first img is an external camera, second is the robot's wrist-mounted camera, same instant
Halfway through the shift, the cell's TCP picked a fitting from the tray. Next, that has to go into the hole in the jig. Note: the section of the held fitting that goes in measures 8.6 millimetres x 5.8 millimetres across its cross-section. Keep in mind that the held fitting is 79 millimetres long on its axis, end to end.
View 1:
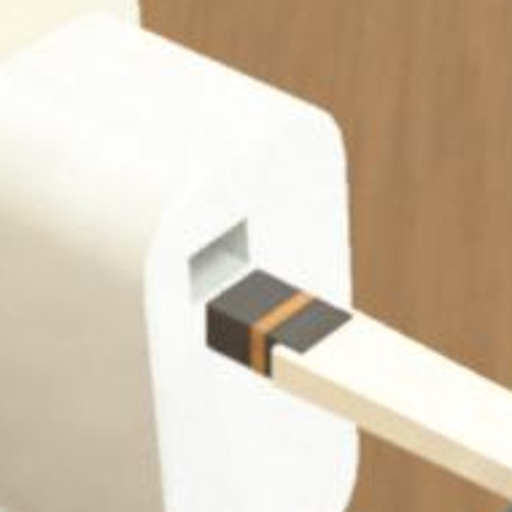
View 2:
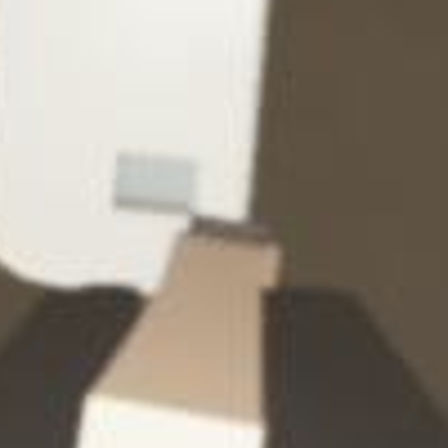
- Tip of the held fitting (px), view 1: (229, 306)
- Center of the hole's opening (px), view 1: (219, 261)
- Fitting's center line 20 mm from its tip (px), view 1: (378, 380)
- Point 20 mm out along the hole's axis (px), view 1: (356, 330)
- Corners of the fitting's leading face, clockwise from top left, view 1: (204, 302), (254, 268), (254, 309), (204, 344)
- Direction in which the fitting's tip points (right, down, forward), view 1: [-0.76, -0.35, 0.54]
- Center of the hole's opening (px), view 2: (156, 184)
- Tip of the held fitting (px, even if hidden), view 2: (227, 243)
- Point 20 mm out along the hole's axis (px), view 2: (145, 213)
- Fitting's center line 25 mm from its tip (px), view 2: (215, 286)
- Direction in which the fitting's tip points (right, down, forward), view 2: [0.05, 0.10, 0.99]
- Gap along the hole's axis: 10.2 mm
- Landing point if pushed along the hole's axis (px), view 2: (228, 227)
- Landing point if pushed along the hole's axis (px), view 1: (160, 270)
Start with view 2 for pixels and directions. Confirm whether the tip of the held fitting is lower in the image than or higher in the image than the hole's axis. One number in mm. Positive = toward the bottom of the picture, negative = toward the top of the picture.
+5.0
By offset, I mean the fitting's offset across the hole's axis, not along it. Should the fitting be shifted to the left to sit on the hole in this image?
Yes
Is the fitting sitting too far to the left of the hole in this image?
No
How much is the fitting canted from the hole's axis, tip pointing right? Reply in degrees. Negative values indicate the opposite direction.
+2
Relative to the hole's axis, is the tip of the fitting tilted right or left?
Right
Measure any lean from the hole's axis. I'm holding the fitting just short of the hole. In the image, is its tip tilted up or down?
Down
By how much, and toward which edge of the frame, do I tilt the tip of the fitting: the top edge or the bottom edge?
2° toward the top edge
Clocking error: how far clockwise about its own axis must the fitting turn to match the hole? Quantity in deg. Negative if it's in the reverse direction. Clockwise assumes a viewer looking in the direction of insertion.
-4
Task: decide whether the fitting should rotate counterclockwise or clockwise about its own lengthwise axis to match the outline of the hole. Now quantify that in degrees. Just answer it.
4° counterclockwise
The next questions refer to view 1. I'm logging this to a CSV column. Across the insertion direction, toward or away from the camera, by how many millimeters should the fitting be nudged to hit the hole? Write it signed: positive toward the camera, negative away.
-9.2
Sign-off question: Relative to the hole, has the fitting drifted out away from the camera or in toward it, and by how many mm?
In toward the camera, 9.2 mm
